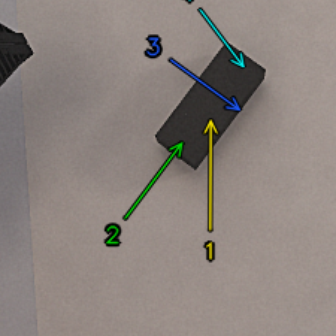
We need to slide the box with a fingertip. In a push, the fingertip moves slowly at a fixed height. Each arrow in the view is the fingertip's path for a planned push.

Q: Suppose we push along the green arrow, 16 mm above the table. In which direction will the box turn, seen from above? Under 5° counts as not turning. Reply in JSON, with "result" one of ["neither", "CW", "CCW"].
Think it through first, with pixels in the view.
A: The push goes from (125, 218) to (181, 143).
In the view, it goes mostly up.
The center of mass is at (210, 106).
The push's line passes through the center of mass.
Pushing up, through the center of mass, slides it with almost no turn.
Answer: {"result": "neither"}
